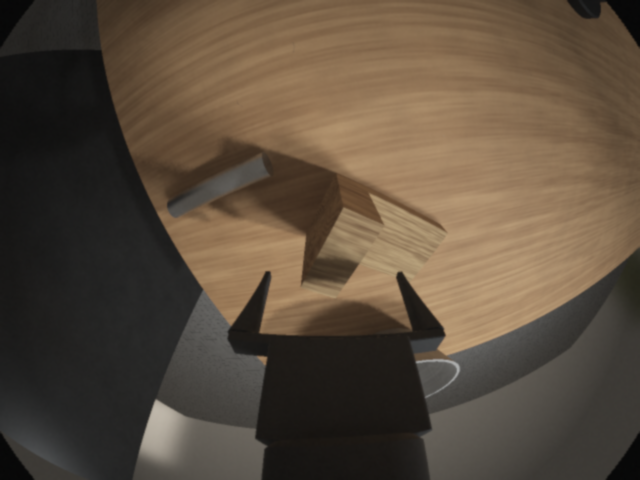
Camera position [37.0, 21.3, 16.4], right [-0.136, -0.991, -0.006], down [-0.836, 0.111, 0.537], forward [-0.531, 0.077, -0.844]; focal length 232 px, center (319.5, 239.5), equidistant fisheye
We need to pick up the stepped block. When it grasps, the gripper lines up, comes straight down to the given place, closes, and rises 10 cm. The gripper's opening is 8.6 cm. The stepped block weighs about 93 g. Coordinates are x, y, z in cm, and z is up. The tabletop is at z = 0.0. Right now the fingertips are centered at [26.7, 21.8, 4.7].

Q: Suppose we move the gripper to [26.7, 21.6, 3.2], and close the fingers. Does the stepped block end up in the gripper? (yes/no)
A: yes
